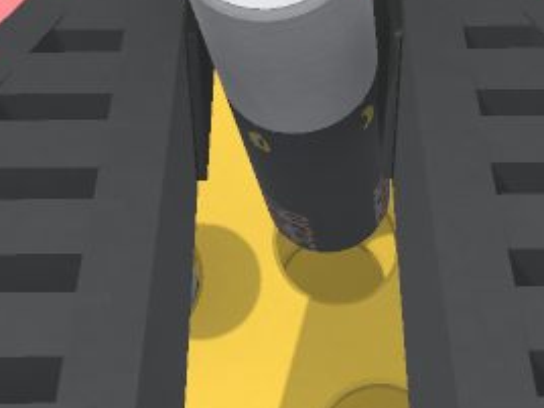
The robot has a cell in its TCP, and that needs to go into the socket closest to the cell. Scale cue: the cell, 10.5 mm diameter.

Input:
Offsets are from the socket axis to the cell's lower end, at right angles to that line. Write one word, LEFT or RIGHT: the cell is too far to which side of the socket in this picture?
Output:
LEFT
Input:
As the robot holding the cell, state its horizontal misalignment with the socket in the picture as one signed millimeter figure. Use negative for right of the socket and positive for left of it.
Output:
+1 mm
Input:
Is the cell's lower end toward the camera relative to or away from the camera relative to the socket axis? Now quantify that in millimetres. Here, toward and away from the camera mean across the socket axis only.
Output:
0 mm
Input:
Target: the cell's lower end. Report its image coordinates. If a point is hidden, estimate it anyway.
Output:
[328, 192]
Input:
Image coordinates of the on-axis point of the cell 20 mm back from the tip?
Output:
[307, 101]
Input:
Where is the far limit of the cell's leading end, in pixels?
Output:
[332, 136]
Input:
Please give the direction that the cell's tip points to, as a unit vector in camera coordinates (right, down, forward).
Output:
[0.09, 0.49, 0.87]
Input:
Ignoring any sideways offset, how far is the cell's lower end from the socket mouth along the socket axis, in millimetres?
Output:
12 mm
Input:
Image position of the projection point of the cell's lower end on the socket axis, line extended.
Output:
[341, 197]
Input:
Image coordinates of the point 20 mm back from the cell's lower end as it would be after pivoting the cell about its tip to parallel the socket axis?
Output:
[334, 100]
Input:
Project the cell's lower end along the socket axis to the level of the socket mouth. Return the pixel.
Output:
[325, 235]
